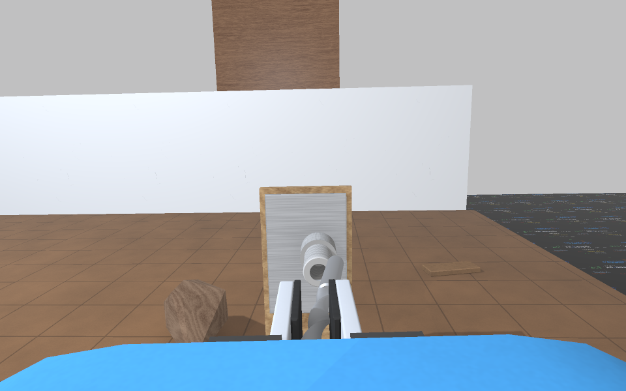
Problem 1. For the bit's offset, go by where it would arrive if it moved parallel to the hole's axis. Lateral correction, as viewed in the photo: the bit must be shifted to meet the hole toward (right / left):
Left
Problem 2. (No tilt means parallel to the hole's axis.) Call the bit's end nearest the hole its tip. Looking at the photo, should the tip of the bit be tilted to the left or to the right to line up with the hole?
To the left.
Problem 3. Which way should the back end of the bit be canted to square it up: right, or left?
It should be canted right.
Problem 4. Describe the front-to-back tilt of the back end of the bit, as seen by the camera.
Leaning toward the camera
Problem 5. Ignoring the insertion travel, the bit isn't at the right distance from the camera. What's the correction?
Move it farther from the camera.
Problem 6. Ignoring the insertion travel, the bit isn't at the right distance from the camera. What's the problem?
It's too close to the camera.
